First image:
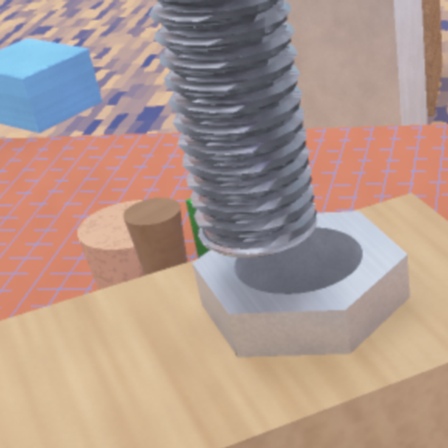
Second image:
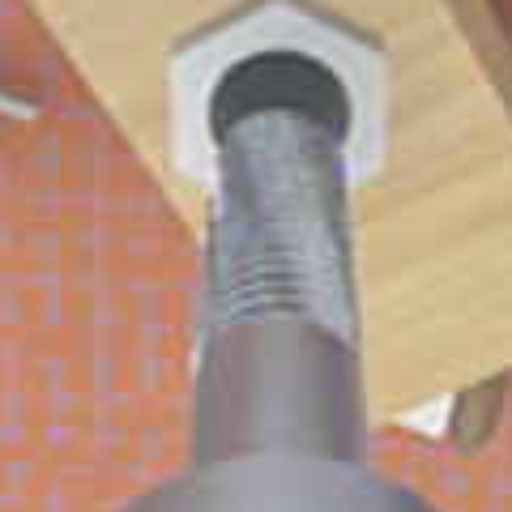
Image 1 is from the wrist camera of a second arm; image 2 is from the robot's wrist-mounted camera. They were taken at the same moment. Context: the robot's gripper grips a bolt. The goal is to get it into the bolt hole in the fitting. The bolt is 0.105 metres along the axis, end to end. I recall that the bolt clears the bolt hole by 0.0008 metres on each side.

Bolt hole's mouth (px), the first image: (298, 258)
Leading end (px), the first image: (258, 229)
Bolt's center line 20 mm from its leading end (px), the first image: (238, 112)
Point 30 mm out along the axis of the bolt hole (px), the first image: (272, 83)
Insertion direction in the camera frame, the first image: [0.08, 0.79, 0.61]
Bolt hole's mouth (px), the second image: (279, 115)
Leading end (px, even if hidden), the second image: (279, 169)
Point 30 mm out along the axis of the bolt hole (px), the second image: (279, 217)
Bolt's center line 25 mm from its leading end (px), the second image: (279, 259)
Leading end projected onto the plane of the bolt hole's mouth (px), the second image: (279, 150)
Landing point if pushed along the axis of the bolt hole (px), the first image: (264, 260)
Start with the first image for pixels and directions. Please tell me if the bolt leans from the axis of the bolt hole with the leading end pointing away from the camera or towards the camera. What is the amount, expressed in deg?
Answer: 0.0 degrees
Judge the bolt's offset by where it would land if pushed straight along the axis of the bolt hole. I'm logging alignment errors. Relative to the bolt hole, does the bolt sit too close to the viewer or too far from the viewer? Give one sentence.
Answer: It sits too far from the viewer.
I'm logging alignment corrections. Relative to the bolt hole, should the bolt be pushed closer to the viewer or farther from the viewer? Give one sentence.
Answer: It should be pushed closer to the viewer.
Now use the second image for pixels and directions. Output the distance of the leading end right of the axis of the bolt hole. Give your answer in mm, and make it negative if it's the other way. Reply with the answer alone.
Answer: 0.0
